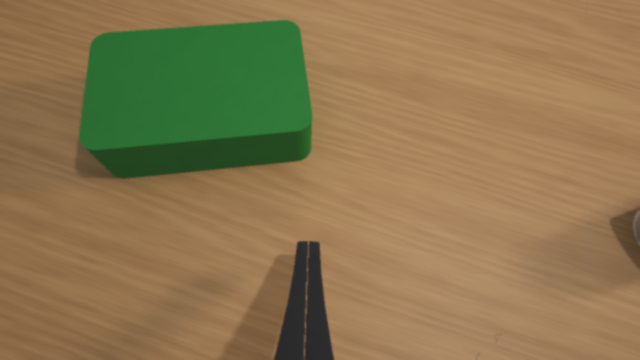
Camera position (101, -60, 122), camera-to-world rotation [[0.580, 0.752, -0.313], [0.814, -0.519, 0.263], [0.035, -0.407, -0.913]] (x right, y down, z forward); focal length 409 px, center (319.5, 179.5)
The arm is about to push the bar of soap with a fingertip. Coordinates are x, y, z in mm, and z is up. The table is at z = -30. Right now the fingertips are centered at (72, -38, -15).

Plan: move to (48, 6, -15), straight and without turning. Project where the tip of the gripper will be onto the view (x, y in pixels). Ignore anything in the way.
(366, 133)

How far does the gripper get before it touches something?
All the way
